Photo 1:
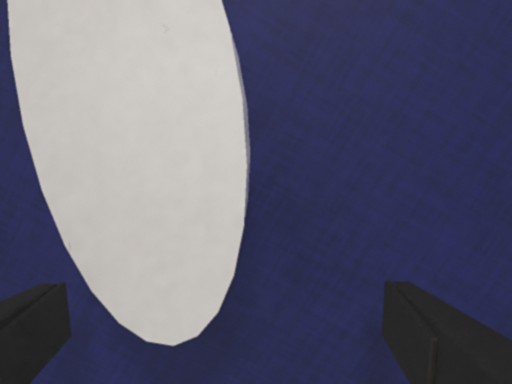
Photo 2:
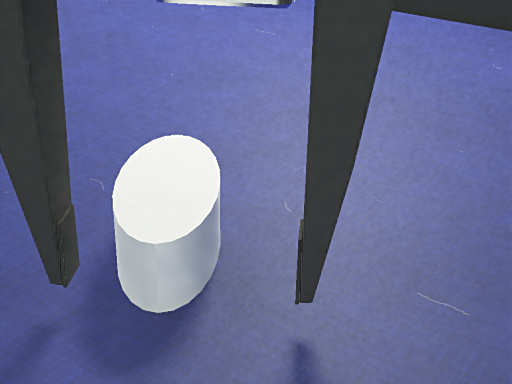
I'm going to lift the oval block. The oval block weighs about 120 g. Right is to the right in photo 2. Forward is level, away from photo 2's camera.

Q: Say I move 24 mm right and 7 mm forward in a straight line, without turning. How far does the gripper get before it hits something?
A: About 18 mm
